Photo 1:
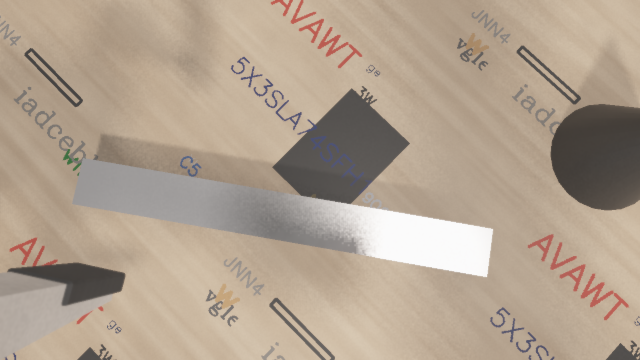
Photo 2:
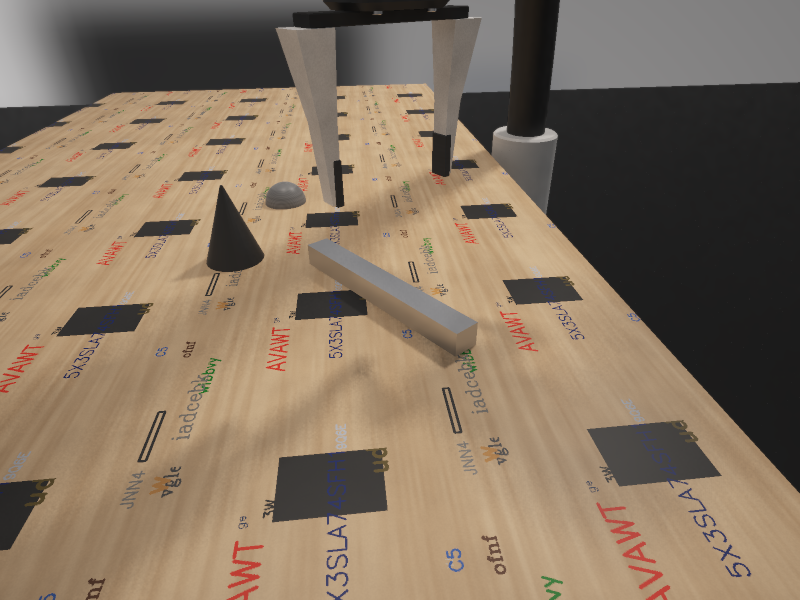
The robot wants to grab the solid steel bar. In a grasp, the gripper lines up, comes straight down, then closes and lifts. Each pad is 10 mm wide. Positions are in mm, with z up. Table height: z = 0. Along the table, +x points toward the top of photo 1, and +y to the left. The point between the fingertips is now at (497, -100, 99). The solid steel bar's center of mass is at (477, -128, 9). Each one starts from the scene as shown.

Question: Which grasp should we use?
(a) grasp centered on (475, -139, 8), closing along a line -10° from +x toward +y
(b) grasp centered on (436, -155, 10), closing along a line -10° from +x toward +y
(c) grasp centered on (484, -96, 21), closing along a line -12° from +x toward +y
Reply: (a)

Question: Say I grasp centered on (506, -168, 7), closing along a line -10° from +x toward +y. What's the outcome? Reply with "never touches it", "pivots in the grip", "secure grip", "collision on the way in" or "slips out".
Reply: collision on the way in

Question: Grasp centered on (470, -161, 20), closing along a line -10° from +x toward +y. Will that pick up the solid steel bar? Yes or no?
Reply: No

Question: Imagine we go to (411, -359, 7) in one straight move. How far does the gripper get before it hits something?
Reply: About 260 mm

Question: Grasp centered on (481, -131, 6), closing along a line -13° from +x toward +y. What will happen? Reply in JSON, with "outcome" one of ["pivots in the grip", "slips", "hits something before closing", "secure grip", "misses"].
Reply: {"outcome": "secure grip"}

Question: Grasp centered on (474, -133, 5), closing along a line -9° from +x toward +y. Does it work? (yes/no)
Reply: yes

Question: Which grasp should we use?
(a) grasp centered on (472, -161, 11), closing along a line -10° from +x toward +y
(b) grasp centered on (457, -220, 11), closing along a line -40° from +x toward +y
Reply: (a)

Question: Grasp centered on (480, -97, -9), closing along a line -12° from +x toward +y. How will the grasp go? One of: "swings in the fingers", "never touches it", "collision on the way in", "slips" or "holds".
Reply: collision on the way in

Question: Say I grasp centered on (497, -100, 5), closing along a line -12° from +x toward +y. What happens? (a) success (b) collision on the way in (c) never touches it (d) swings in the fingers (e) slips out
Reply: a
